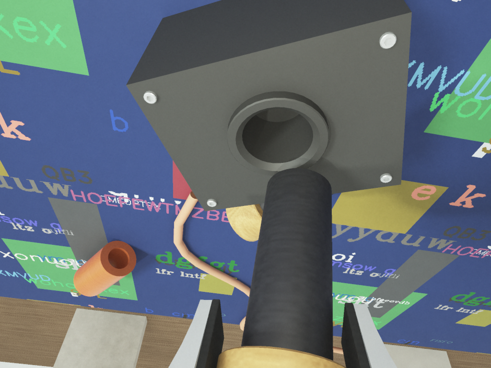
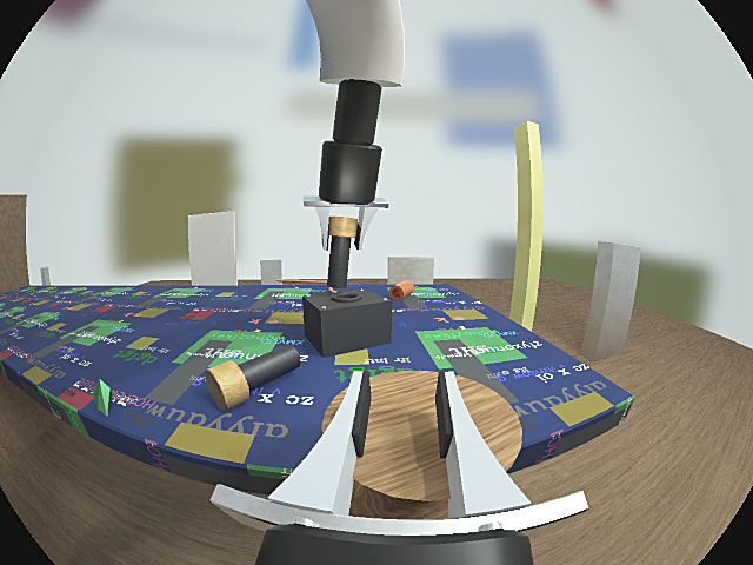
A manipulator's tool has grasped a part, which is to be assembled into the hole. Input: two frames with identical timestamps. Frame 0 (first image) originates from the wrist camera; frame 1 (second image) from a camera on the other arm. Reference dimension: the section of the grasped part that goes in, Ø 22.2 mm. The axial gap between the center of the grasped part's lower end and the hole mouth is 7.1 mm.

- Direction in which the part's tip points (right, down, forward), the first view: [0.16, -0.74, 0.66]
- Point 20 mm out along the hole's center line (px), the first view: [277, 188]
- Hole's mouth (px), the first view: [277, 142]
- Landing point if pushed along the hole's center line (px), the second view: [336, 292]
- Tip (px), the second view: [336, 286]
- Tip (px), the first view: [298, 190]
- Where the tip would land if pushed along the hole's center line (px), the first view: [297, 175]
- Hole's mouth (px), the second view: [346, 295]

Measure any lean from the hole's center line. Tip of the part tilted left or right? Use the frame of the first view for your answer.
Right

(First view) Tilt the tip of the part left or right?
Left
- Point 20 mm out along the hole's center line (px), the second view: [346, 277]
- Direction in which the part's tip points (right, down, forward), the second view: [-0.11, 0.98, 0.16]
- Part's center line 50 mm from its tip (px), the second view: [340, 242]

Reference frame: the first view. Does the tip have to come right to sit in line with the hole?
No

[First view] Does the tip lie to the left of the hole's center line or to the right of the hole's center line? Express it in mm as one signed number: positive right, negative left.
6.6

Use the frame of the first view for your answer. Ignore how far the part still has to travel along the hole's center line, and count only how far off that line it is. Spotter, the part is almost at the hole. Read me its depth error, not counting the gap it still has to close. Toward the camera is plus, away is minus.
-16.5 mm

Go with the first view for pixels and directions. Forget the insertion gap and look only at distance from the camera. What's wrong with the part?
Too far from the camera.
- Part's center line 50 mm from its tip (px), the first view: [287, 341]
